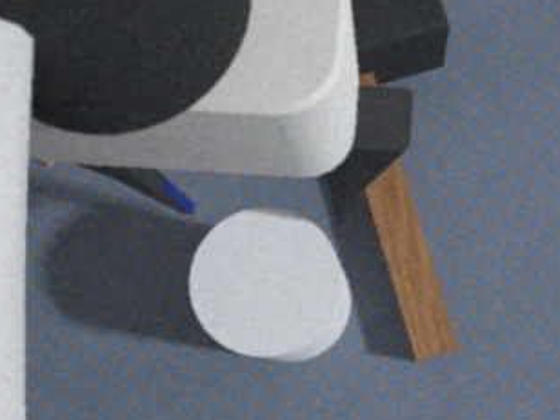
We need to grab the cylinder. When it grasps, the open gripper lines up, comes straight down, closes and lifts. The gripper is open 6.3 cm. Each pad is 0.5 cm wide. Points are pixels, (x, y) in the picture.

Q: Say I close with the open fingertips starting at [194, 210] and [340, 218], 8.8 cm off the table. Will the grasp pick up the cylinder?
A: No.
